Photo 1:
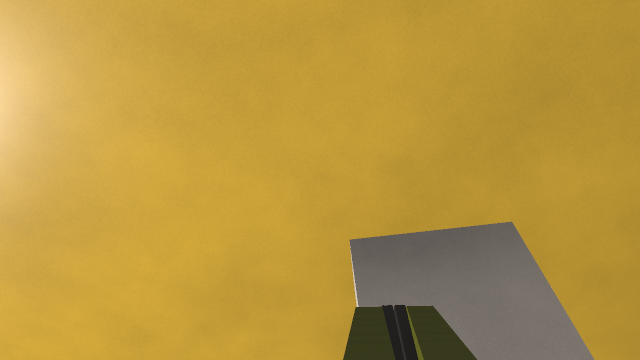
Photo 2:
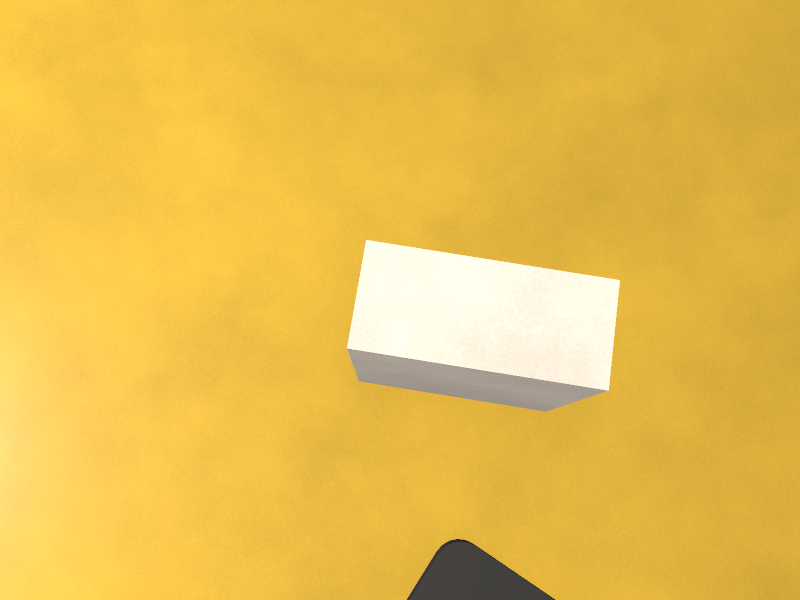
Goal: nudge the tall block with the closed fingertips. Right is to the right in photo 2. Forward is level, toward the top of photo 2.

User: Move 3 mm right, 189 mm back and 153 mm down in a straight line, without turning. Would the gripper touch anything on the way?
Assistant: Yes
